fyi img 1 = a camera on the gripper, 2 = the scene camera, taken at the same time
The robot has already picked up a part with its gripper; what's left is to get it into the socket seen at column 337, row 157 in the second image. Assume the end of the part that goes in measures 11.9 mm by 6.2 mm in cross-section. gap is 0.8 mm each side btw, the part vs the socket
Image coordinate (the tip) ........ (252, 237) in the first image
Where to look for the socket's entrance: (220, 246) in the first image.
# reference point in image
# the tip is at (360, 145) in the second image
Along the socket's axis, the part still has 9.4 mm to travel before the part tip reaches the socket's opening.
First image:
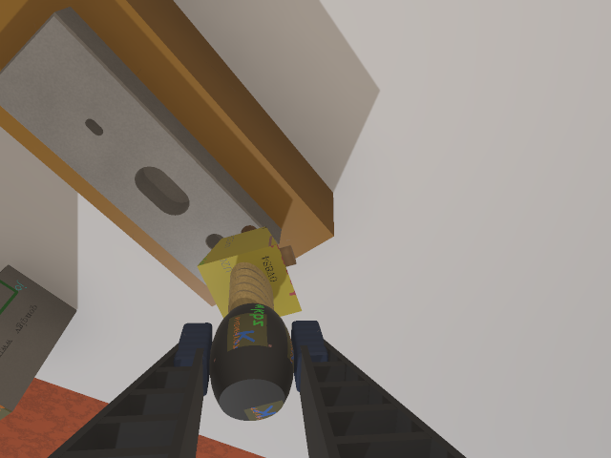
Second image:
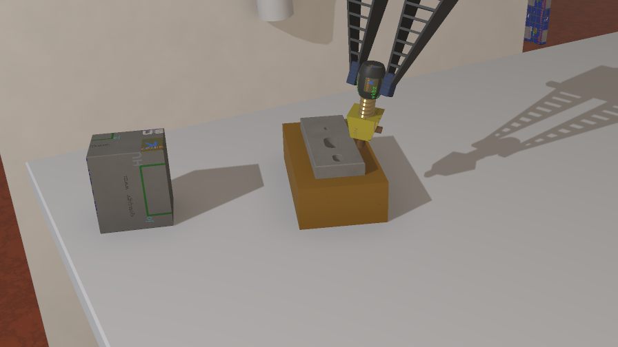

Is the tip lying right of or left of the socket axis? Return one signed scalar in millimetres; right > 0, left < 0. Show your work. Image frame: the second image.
Tip at (360, 145), socket at (337, 157)
Gap along the axis ≈ 9.4 mm
Pushed straight in, it lands at (360, 155)
Its miss has a component of 22.9 px right
Scale that way ≈ 1.22 px/mm
Offset = 22.9 / 1.22 = 18.8 mm
So: 18.8
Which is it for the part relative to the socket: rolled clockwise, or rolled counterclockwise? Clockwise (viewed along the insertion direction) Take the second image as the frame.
clockwise
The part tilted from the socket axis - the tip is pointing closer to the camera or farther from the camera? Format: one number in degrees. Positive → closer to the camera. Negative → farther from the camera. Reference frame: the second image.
-2
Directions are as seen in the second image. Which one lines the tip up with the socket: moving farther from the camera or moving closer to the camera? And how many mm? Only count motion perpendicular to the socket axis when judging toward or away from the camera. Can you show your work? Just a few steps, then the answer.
The second image: tip at (360, 145), socket at (337, 157)
The first image: tip at (252, 237), socket at (220, 246)
Let g be the gap along the axis, d the offset away from the second image's camera, and s the offset to the right in the second image
s ≈ 18.7 mm
In the second image it looks 10.0 mm out along the axis: 0.91 g + 0.42 d - 0.01 s = 10.0
In the first image it looks -6.6 mm out along the axis: 0.63 g - 0.52 d - 0.57 s = -6.6
Solving: g = 9.5 mm, d = 3.7 mm
So: closer, 3.7 mm
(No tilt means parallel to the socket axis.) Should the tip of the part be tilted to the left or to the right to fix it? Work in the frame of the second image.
The tip should be tilted to the right.
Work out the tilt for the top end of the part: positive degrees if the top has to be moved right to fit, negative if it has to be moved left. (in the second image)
-8°
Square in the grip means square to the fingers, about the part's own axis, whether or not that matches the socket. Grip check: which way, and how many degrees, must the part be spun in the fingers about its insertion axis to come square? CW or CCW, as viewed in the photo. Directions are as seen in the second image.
CW 19°
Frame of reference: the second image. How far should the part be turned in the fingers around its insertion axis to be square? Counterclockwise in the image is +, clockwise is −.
-19°
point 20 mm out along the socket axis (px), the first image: (209, 279)
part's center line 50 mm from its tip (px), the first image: (252, 338)
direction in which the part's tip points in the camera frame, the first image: [-0.11, -0.53, 0.84]
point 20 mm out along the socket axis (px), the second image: (337, 135)
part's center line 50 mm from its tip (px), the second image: (370, 88)
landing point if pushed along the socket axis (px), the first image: (255, 223)
